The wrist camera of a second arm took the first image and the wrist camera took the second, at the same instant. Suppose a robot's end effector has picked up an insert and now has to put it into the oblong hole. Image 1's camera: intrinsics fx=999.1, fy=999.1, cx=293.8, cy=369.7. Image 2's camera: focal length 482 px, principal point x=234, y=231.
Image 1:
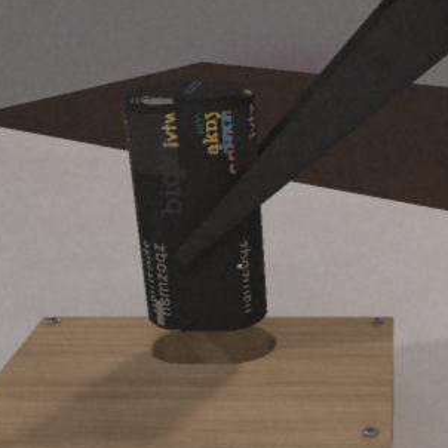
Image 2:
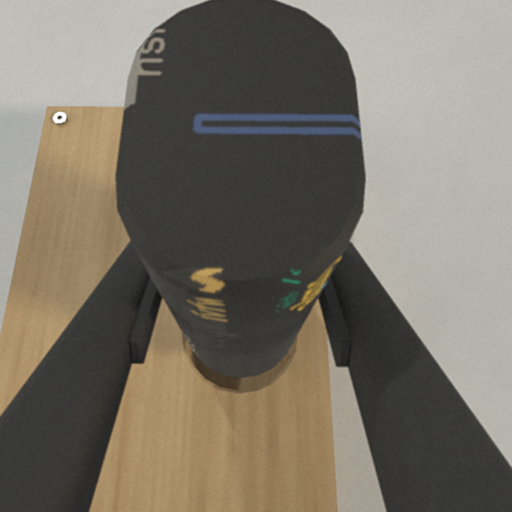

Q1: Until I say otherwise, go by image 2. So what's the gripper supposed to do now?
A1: It's lined up and straight, so guide it straight in.
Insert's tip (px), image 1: x=208, y=316
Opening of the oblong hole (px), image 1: x=212, y=344
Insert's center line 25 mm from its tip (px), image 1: x=202, y=245
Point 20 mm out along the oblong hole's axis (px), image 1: x=207, y=289
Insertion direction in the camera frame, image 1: [0.04, 0.89, 0.45]
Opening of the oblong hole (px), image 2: x=239, y=308
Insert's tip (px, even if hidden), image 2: x=240, y=296
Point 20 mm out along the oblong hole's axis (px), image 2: x=240, y=288
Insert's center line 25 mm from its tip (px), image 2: x=240, y=264
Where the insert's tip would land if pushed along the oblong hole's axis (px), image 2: x=240, y=306
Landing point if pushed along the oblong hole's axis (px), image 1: x=210, y=343
